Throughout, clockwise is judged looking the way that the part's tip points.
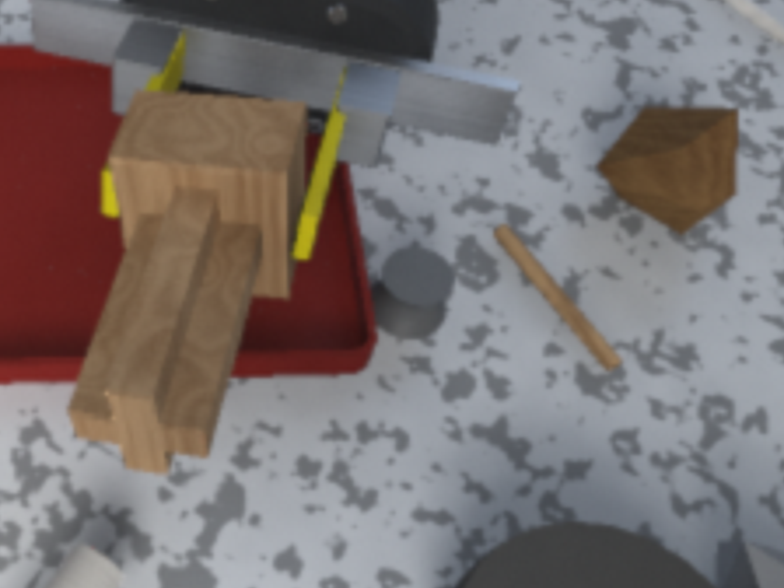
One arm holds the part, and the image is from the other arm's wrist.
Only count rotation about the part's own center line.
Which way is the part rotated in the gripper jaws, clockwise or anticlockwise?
Clockwise
